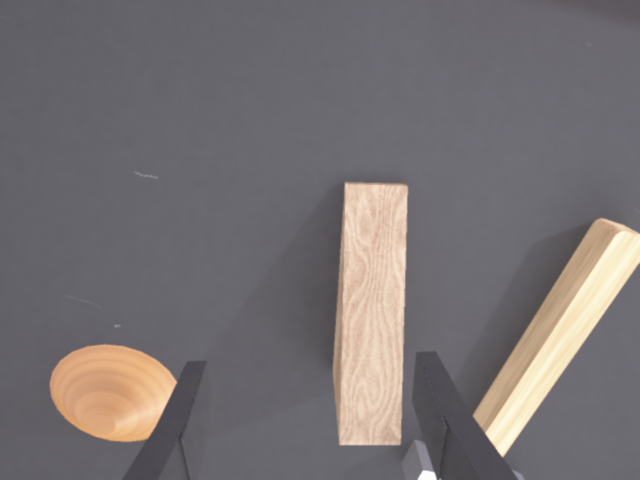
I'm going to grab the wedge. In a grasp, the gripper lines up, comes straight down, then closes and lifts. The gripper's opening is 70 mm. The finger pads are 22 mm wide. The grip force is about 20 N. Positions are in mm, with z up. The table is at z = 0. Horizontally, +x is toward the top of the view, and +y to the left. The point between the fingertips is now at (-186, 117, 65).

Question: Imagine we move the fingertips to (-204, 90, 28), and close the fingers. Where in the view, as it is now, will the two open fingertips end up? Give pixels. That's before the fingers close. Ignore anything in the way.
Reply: (292, 355) and (448, 349)

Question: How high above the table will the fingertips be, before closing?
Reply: 28 mm

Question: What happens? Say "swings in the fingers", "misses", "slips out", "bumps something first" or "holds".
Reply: holds

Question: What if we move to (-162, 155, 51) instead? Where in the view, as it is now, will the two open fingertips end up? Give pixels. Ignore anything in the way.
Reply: (100, 307) and (301, 300)

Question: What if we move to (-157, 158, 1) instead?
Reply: (138, 236) and (294, 231)

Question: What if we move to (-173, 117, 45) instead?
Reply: (218, 322) and (404, 315)

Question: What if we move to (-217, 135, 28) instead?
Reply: (193, 380) and (348, 374)
